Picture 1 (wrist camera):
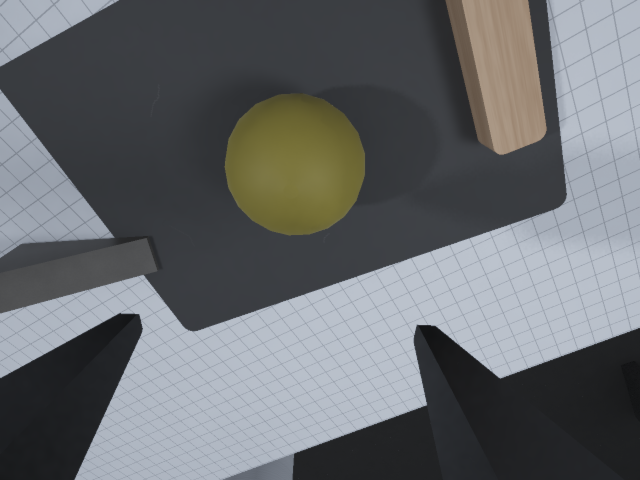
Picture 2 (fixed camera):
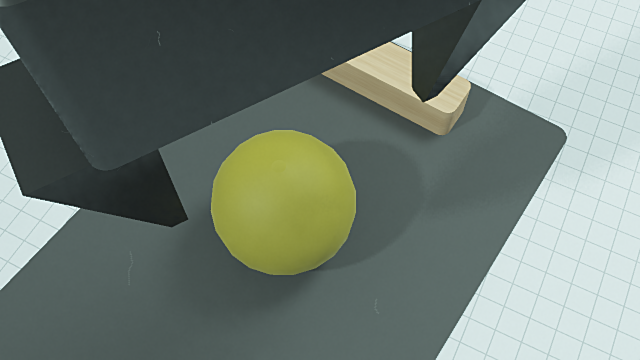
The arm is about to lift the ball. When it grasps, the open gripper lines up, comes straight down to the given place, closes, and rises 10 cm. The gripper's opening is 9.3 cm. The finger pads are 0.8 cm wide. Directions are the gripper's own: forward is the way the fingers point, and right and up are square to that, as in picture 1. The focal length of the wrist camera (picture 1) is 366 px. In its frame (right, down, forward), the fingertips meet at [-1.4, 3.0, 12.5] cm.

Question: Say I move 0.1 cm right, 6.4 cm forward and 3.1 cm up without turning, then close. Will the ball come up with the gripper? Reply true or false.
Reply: false
